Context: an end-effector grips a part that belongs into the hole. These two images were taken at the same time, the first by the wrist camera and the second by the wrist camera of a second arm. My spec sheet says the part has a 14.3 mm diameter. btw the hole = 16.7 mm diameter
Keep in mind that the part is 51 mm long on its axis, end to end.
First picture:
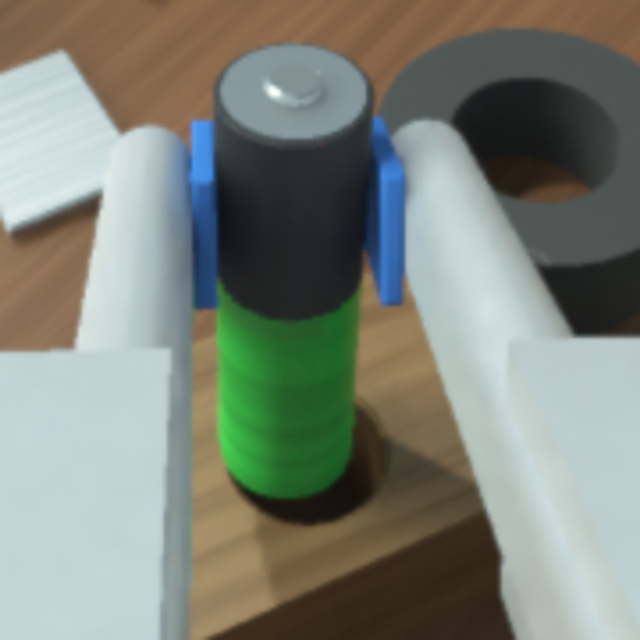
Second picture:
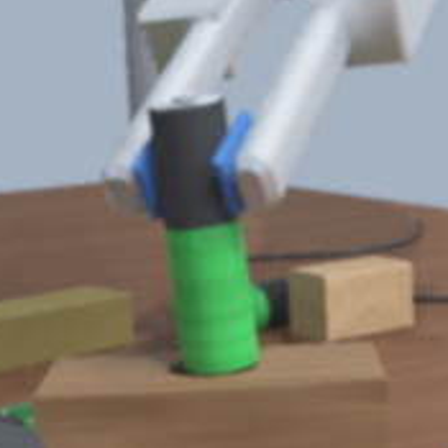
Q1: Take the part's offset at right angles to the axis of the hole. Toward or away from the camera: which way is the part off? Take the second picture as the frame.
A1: Toward the camera
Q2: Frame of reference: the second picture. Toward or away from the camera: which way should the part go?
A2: Away from the camera
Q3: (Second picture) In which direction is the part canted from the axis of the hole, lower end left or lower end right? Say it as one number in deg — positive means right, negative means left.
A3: +4
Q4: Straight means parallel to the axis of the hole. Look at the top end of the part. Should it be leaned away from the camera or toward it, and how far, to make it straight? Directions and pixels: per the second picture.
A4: Away from the camera, 4 degrees
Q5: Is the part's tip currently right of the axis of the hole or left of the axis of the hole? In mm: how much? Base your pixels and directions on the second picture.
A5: right, 1.9 mm
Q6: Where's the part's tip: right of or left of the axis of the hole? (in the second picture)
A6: right
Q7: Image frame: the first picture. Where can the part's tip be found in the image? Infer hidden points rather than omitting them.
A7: (285, 442)
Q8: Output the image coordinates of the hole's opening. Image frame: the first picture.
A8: (307, 450)
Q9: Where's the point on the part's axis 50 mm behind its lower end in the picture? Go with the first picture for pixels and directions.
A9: (293, 90)
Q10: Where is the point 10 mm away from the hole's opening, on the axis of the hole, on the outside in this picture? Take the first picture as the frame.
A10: (307, 399)
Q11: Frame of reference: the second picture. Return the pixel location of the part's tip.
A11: (221, 362)
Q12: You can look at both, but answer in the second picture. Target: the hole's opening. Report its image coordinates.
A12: (211, 365)
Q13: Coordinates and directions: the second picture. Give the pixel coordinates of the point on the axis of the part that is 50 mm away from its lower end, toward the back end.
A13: (185, 101)
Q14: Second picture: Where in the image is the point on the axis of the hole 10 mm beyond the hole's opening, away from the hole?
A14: (208, 315)
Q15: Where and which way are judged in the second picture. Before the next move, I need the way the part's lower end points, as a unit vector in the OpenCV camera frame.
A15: [0.14, 0.95, 0.30]
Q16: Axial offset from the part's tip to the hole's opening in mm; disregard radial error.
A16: 0.8 mm
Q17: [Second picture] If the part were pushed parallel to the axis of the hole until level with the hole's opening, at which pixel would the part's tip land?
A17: (221, 366)
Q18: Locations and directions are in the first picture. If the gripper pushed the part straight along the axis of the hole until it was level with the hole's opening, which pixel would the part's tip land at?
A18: (285, 447)
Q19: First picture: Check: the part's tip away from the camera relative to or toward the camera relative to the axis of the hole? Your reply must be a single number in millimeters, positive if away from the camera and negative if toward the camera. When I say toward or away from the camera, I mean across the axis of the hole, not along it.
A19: +0.4
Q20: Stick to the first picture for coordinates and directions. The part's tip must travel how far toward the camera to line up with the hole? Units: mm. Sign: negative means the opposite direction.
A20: +0.4
